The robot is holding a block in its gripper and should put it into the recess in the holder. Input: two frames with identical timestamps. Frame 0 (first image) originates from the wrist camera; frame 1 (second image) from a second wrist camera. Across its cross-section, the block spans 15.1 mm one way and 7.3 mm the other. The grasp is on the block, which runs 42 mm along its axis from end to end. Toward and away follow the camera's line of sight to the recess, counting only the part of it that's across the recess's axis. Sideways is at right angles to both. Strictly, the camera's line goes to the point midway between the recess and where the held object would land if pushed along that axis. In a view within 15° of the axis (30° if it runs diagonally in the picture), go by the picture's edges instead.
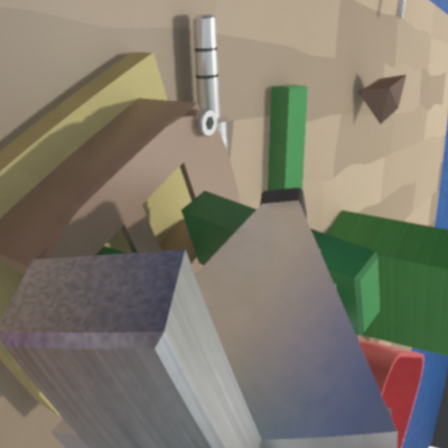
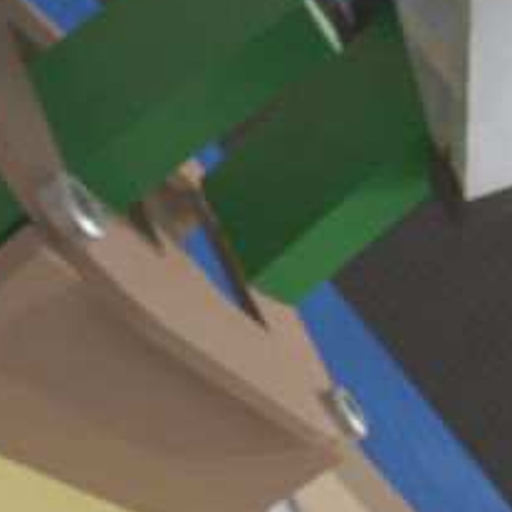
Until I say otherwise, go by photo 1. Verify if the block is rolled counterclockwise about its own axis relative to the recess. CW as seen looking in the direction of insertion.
No

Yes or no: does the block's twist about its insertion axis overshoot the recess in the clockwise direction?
Yes

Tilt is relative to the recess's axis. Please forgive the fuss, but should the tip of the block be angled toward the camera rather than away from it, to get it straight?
Yes

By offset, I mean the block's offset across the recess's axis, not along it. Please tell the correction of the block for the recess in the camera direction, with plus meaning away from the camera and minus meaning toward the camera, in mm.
-4 mm

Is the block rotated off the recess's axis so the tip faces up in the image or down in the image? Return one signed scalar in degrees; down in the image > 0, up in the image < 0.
-7
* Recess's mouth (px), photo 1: (179, 224)
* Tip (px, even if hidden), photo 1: (199, 226)
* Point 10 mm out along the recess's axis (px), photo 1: (218, 233)
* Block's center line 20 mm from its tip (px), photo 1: (271, 257)
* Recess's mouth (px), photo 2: (197, 226)
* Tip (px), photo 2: (239, 246)
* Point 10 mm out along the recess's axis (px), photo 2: (277, 168)
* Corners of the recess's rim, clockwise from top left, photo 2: (124, 121), (196, 186), (271, 334), (198, 277)
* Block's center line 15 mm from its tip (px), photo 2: (350, 149)
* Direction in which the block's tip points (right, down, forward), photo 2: [-0.75, 0.57, 0.34]
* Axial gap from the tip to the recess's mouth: 2 mm
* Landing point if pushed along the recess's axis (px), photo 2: (222, 259)
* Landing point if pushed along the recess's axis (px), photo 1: (191, 224)

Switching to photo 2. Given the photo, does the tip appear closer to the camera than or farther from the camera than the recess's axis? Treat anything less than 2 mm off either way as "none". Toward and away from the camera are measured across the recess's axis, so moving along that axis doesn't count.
none
